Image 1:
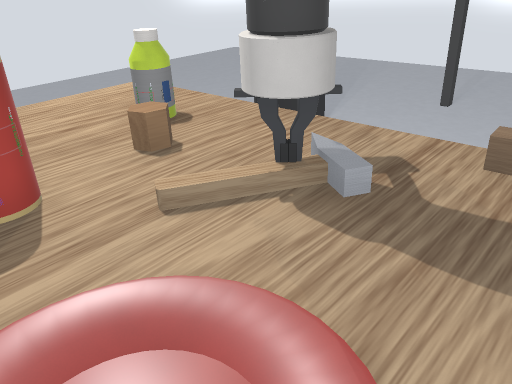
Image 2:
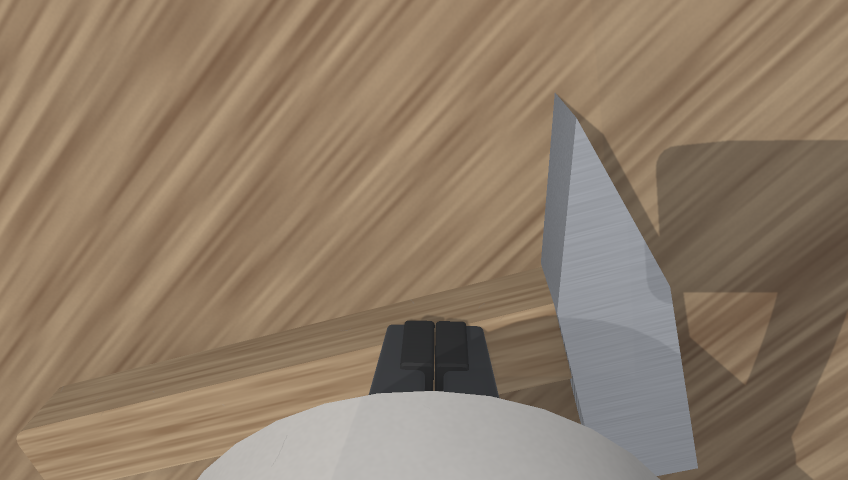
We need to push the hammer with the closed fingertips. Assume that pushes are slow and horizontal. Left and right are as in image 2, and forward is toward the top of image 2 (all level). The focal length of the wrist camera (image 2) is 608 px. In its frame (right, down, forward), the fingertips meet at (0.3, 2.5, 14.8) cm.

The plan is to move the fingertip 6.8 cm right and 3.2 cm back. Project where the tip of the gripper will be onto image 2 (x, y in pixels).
(692, 448)

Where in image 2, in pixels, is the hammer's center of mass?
(578, 332)

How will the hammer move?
It slides, and turns counterclockwise by about 30° (seen from above).
